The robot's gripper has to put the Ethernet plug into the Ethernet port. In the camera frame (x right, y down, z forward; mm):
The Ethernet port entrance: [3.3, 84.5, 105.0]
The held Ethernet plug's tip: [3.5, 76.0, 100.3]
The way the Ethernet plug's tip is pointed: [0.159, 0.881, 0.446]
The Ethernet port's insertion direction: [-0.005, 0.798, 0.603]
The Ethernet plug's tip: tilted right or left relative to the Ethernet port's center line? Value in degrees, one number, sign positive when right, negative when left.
9
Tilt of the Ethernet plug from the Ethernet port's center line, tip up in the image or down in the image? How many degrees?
Down, 10°
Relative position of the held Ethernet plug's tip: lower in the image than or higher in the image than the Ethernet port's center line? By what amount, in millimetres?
Higher, 1.4 mm
